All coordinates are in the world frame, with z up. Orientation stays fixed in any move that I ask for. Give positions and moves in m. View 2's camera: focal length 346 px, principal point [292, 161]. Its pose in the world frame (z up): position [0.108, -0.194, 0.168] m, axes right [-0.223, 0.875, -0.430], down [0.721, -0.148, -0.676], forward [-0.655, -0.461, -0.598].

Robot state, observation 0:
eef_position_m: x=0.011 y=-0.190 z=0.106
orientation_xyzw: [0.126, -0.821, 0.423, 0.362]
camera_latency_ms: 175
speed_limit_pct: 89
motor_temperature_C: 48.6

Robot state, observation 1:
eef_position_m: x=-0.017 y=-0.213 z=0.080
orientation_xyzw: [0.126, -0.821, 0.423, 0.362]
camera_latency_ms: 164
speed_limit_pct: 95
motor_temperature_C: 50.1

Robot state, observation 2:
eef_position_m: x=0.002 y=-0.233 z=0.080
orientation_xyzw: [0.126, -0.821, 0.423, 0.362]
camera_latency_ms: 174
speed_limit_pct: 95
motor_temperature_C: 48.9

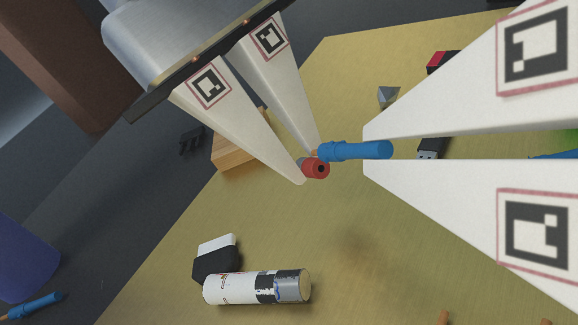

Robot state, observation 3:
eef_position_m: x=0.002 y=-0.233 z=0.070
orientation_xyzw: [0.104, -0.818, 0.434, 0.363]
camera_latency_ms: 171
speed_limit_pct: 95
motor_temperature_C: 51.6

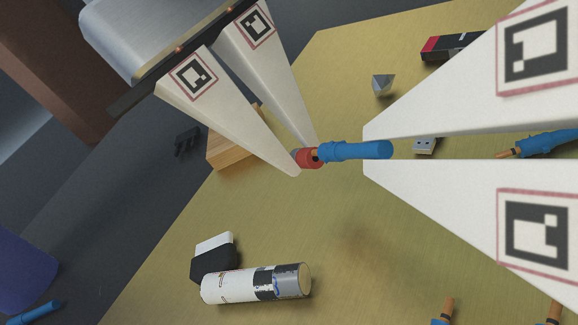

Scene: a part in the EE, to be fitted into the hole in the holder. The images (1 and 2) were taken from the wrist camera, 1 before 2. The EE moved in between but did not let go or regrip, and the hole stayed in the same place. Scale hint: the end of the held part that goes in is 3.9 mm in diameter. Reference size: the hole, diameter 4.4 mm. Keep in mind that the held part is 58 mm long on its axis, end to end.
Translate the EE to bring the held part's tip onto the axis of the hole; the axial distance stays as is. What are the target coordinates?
x=0.003 y=-0.232 z=0.066
